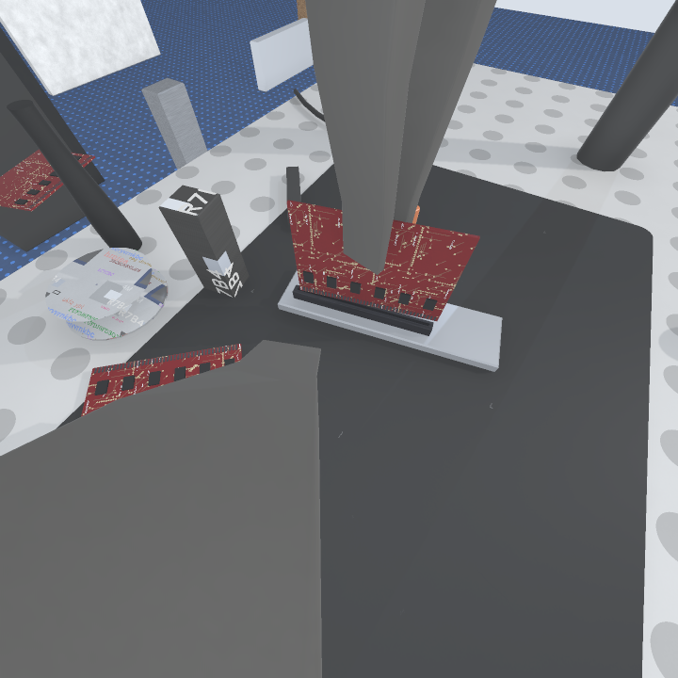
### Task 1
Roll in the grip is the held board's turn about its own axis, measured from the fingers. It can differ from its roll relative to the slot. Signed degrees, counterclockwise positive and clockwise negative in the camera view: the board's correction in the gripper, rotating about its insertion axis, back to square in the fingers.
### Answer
-26°
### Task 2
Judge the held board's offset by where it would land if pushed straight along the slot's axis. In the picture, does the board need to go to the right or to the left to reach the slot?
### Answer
It needs to go to the left.
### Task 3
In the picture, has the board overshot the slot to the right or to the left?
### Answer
It has overshot to the right.
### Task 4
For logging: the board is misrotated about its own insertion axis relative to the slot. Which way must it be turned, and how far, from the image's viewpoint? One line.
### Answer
clockwise 3 degrees
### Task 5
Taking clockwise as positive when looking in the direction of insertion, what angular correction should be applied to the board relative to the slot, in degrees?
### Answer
3°
